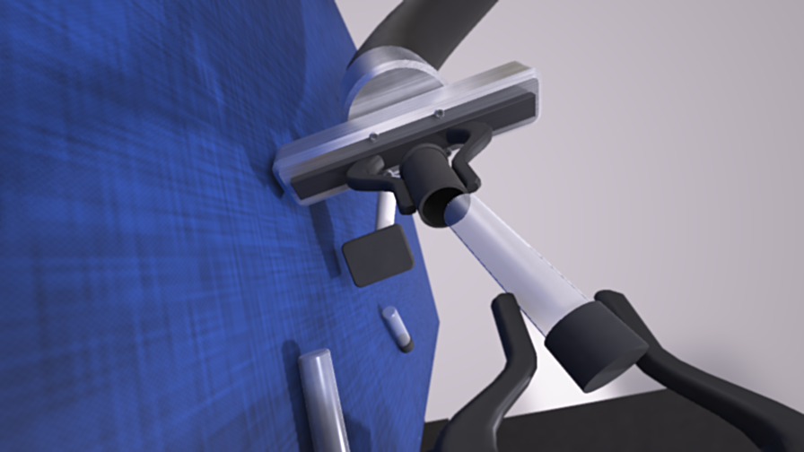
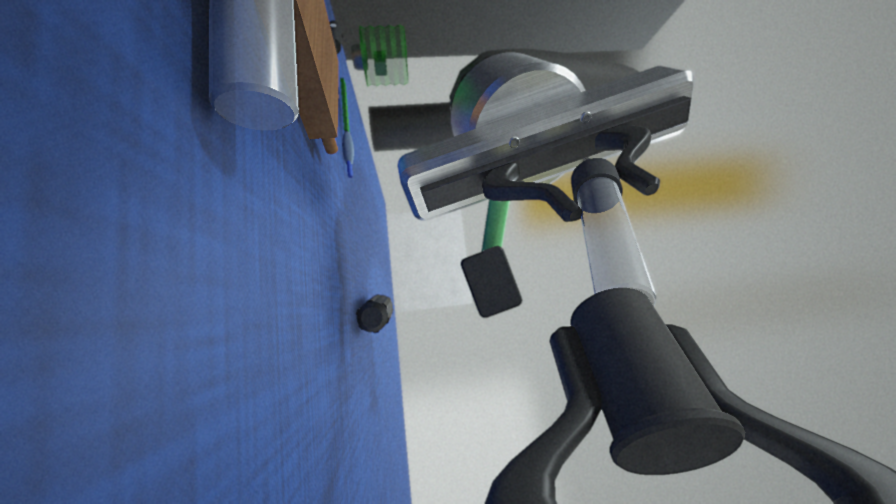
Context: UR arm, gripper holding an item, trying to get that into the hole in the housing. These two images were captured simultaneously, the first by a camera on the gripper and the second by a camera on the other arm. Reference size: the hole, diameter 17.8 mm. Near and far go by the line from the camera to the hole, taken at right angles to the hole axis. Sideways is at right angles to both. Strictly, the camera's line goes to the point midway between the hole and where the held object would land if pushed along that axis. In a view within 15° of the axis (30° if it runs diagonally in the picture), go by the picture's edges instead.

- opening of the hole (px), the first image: (444, 207)
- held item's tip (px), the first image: (459, 209)
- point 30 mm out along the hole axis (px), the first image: (474, 261)
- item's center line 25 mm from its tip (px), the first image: (500, 250)
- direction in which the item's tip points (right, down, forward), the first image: [-0.39, -0.57, 0.72]
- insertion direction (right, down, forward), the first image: [-0.19, -0.61, 0.77]
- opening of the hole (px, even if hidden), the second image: (609, 315)
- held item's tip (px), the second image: (626, 304)
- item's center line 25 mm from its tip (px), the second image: (610, 244)
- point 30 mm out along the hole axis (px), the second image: (575, 246)
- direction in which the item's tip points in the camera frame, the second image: [-0.17, 0.66, -0.74]
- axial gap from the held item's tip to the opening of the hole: 2 mm
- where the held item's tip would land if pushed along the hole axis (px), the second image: (630, 311)
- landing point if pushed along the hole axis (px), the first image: (457, 205)

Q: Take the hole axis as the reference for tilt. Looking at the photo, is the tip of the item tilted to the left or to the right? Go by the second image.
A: To the left.

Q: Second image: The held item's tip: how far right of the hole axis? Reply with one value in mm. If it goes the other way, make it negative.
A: 5

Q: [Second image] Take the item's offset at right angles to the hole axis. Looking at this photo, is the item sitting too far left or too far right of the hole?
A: It's sitting too far right.
